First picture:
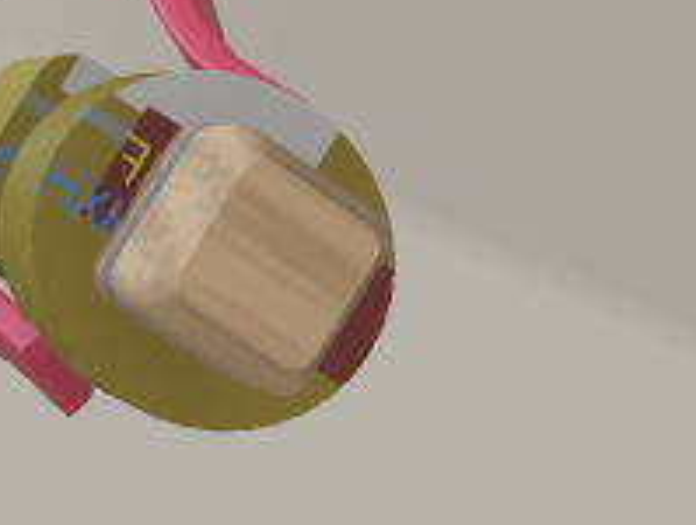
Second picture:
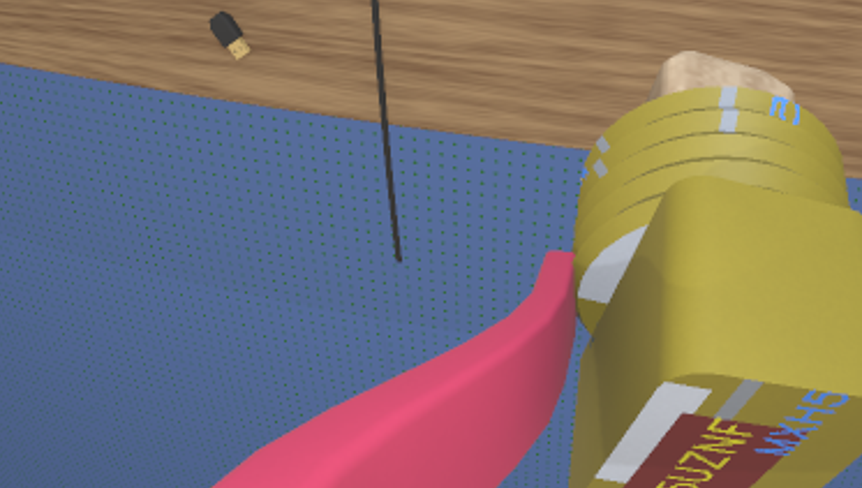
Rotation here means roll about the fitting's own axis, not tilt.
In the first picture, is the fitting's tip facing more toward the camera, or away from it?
toward

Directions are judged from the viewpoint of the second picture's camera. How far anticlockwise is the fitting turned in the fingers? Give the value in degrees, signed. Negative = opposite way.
-16
